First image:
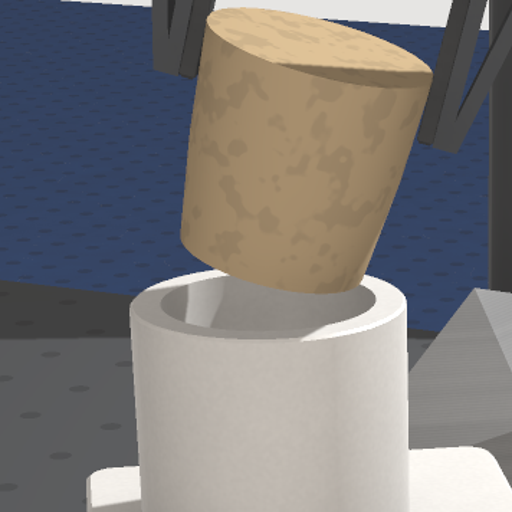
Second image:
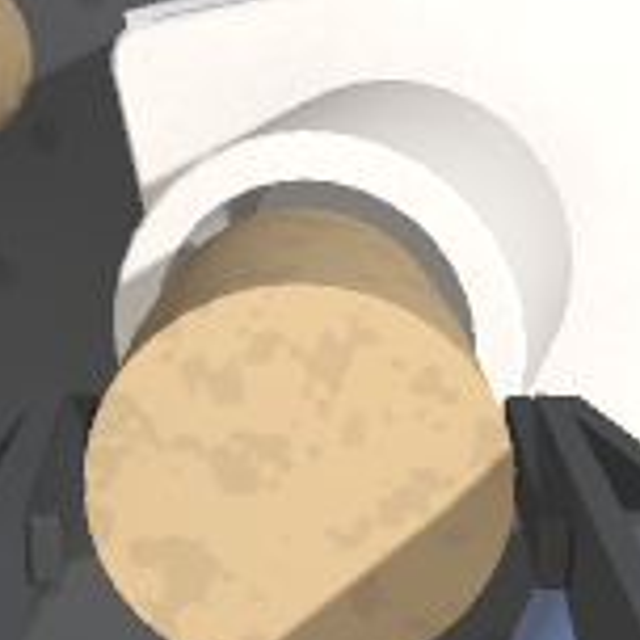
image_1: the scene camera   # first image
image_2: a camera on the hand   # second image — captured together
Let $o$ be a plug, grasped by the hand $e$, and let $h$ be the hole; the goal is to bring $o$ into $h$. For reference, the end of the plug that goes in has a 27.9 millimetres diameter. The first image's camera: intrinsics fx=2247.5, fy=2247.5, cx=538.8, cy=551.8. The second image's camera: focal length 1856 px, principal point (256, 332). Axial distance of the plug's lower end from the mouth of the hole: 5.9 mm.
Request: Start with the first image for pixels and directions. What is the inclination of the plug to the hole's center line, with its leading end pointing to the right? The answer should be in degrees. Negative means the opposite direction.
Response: -15

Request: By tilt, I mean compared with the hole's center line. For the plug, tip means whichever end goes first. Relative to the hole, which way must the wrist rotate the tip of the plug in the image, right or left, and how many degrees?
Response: Right, 15 degrees
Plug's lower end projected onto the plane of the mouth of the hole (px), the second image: (317, 333)
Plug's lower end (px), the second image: (300, 351)

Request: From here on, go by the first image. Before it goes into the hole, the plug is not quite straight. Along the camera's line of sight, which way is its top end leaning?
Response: Toward the camera
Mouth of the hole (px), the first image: (268, 300)
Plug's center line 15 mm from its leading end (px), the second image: (299, 417)
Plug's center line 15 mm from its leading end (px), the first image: (297, 149)
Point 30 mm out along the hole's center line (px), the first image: (260, 74)
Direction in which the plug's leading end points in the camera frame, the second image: [0.02, -0.32, 0.95]

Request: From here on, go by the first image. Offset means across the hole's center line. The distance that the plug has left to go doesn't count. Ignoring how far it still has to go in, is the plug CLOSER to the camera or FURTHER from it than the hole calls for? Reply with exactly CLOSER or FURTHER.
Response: FURTHER

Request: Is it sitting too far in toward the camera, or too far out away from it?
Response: Too far out away from it
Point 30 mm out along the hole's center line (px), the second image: (203, 454)
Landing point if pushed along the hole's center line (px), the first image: (273, 298)
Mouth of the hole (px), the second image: (311, 342)
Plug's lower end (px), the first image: (272, 255)

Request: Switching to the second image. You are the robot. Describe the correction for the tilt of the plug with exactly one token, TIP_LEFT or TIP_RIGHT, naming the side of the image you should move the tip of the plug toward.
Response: TIP_RIGHT

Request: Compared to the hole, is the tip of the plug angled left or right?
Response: Left.
